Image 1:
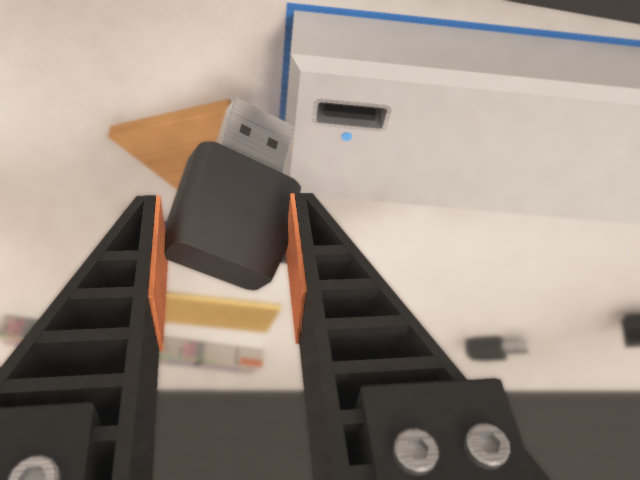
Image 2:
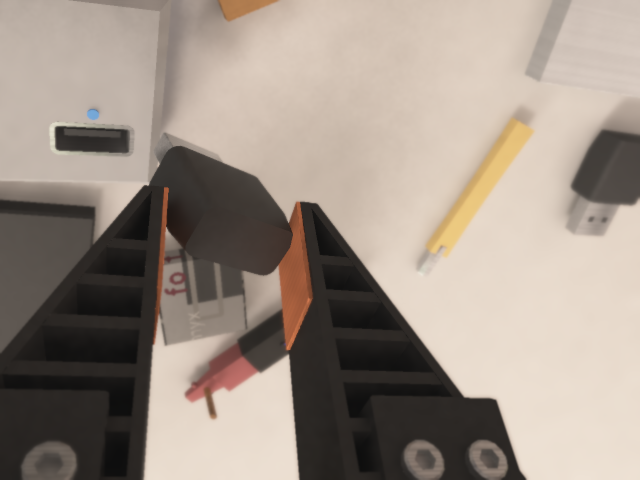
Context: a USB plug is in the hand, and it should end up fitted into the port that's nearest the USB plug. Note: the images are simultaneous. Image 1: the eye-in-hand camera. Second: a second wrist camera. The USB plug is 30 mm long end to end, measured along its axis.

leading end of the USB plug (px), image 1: (261, 117)
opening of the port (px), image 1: (350, 115)
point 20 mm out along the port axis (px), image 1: (350, 201)
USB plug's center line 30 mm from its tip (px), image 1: (218, 265)
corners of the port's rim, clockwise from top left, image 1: (318, 101), (387, 108), (382, 128), (315, 122)
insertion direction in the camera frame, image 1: [0.04, -0.83, 0.56]
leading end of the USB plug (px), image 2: (186, 153)
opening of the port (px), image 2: (93, 139)
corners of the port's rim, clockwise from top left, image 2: (54, 125), (130, 129), (129, 153), (55, 150)
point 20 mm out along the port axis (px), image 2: (95, 209)
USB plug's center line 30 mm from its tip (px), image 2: (241, 241)
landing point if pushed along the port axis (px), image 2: (184, 144)
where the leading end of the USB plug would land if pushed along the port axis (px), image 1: (262, 106)

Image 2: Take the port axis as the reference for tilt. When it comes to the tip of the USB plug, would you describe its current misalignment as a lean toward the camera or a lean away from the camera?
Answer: Away

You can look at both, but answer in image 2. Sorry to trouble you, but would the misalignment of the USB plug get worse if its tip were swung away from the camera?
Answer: Yes

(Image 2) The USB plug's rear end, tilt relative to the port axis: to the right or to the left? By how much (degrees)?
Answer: right, 9°

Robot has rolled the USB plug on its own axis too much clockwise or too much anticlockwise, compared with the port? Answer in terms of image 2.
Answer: clockwise

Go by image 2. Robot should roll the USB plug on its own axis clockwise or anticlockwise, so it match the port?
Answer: anticlockwise

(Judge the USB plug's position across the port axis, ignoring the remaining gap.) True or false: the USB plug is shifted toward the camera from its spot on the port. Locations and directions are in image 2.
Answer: False

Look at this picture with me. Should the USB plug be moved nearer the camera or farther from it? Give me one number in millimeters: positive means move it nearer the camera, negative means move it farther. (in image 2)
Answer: +3 mm

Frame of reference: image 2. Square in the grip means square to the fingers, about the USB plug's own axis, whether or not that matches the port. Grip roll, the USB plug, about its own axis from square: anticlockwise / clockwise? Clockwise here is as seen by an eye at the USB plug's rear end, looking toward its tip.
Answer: clockwise

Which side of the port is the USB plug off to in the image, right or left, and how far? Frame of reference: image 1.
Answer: Left, 16 mm

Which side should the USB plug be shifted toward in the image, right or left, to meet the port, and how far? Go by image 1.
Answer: Right, 16 mm
